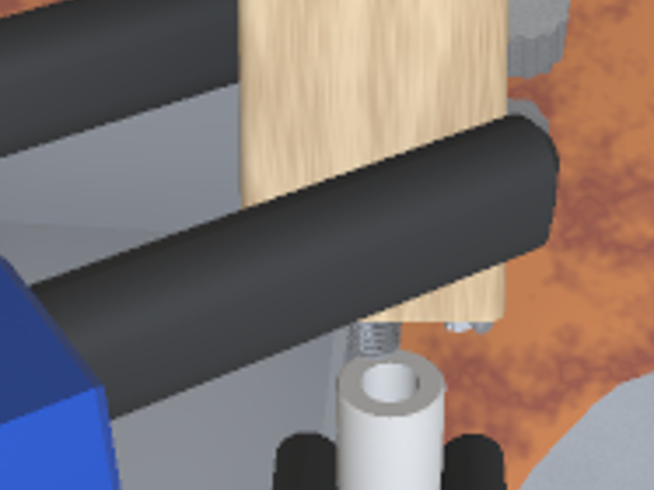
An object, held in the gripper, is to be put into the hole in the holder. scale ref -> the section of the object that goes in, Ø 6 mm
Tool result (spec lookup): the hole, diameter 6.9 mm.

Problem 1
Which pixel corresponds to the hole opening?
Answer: [390, 382]
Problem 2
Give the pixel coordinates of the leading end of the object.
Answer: [374, 343]
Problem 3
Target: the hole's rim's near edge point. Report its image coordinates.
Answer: [390, 402]
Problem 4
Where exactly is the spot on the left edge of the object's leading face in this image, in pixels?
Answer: [348, 343]
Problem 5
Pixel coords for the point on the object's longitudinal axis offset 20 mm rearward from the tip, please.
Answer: [374, 193]
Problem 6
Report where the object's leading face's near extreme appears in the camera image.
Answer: [374, 360]
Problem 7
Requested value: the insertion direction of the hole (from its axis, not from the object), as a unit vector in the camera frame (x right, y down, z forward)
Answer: [0.00, 0.72, 0.70]
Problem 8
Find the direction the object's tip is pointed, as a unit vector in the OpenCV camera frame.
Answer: [0.00, 0.72, 0.70]
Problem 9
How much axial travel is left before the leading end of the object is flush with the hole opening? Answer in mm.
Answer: 8 mm
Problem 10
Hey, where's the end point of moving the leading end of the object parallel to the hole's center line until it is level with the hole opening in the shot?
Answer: [374, 396]
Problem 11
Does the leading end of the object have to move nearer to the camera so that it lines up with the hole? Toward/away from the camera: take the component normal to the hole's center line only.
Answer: No
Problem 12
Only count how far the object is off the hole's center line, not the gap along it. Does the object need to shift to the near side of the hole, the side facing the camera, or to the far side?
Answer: far
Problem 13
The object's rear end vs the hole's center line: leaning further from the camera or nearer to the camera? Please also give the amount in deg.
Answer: 0.0 degrees
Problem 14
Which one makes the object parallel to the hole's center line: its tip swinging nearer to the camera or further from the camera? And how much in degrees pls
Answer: 0.0 degrees
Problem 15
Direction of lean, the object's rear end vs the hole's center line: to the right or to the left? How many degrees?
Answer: 0.0 degrees
